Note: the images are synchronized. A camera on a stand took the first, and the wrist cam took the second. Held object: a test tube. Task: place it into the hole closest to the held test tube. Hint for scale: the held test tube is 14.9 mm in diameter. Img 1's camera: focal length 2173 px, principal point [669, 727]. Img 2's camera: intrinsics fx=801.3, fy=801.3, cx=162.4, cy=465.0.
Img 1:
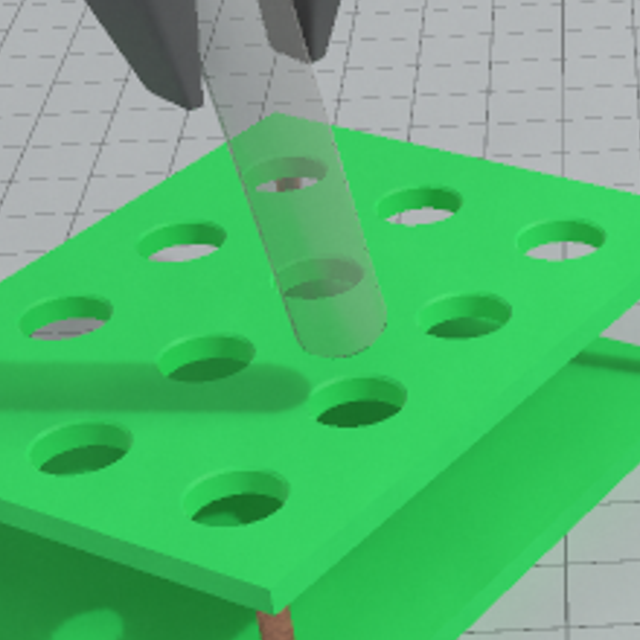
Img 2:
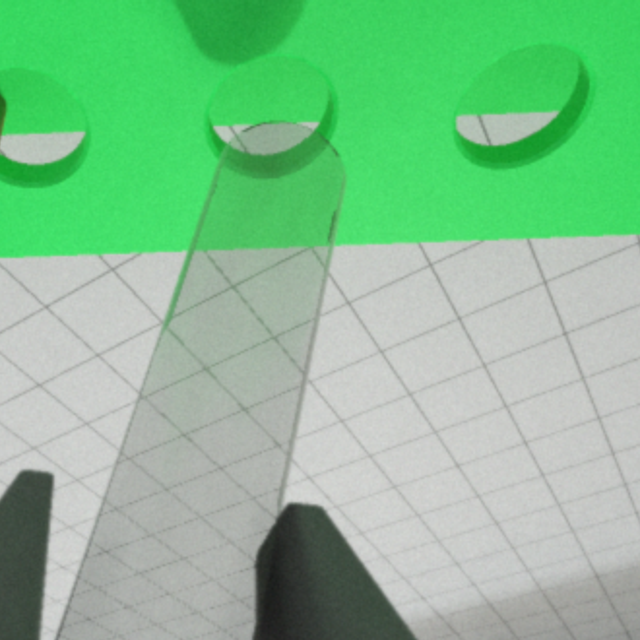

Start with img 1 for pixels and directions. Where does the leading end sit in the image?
[342, 328]
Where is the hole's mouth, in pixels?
[355, 399]
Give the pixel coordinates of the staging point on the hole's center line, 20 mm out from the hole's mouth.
[339, 288]
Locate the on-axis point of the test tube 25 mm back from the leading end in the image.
[301, 203]
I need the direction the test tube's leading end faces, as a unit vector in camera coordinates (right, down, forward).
[0.12, 0.59, 0.79]
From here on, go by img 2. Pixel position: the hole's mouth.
[270, 120]
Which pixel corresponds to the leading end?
[281, 175]
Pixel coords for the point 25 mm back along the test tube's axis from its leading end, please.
[239, 332]
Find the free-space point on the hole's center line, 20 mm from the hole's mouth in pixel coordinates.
[285, 221]
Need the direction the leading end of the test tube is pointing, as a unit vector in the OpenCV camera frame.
[0.25, -0.81, 0.53]
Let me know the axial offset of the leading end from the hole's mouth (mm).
12.7
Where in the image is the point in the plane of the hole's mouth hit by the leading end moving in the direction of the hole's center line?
[272, 115]
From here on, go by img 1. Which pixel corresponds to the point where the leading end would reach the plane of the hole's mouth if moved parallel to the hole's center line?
[352, 398]
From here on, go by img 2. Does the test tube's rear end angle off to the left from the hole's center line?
yes
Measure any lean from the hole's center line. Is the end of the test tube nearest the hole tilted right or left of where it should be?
right
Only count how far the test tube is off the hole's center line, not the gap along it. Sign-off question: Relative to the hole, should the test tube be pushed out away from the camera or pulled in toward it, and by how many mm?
Out away from the camera, 0.7 mm
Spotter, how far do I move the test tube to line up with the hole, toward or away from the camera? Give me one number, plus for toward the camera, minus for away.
-0.7 mm
